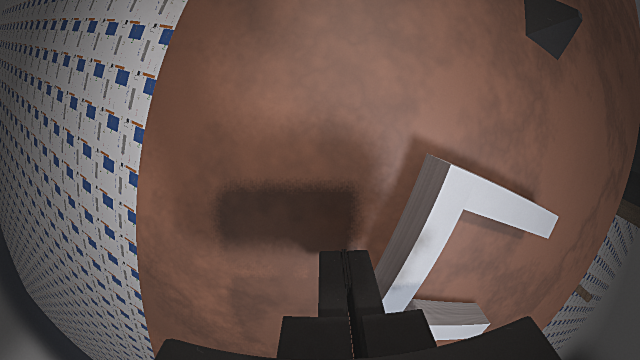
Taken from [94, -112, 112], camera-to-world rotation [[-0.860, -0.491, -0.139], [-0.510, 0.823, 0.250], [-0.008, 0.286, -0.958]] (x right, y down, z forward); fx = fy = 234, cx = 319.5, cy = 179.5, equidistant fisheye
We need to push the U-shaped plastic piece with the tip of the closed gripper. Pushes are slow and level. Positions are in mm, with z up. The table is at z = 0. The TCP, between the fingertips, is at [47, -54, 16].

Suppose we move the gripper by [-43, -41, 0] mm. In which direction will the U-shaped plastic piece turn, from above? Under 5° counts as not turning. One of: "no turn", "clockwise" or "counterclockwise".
clockwise

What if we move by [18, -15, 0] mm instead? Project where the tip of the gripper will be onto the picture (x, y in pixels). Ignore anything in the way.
[327, 227]

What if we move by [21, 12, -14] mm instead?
[298, 249]

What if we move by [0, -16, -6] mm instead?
[358, 236]
